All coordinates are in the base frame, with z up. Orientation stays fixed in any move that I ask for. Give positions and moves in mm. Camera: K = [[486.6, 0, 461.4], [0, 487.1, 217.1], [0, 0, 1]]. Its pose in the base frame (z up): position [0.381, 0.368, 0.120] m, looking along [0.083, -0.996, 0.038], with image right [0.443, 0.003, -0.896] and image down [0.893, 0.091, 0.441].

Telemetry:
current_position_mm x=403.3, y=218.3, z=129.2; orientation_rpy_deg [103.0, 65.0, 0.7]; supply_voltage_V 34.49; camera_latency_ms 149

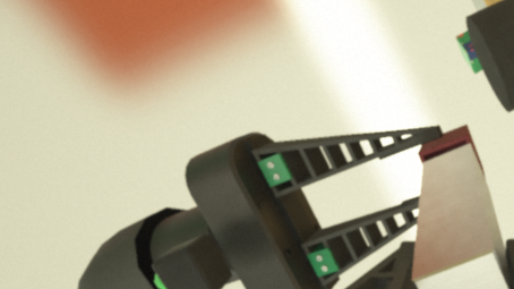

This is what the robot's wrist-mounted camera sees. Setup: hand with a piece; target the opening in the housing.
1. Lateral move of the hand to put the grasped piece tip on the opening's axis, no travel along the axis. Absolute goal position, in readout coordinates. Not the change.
x=410.1, y=216.4, z=135.5
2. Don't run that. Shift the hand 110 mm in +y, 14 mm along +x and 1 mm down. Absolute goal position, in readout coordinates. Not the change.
x=417.3, y=328.3, z=128.2
